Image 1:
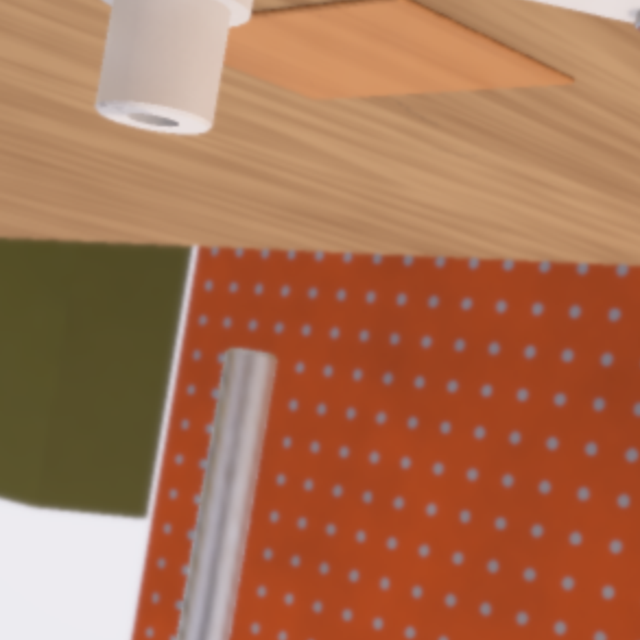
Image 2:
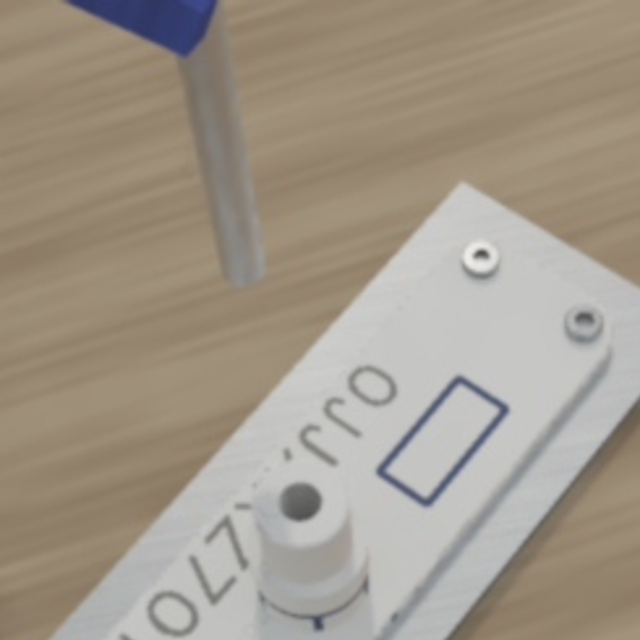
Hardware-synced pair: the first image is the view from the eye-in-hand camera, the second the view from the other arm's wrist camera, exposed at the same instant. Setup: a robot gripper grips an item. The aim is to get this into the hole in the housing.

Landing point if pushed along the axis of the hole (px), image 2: x=263, y=376
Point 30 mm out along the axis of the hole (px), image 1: x=105, y=401
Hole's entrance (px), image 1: x=152, y=120
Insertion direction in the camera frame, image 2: [0.04, 0.35, 0.94]

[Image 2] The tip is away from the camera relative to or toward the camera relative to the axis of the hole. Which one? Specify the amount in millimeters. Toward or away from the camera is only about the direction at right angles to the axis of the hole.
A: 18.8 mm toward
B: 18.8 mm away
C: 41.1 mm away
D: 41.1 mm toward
B
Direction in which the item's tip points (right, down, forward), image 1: [0.17, -0.99, -0.01]
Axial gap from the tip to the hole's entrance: 22.9 mm
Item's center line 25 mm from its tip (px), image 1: x=208, y=606
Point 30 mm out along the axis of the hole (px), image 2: x=279, y=375
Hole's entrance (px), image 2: x=300, y=501
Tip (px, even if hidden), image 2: x=243, y=270
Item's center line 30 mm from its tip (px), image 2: x=206, y=74
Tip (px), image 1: x=252, y=351
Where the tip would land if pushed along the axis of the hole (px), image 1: x=292, y=117
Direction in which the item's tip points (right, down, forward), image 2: [0.04, 0.35, 0.94]

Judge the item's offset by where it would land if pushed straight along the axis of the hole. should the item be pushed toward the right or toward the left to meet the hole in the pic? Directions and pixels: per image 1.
toward the left

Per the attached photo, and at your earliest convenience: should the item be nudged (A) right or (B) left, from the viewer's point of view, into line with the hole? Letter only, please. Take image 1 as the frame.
B
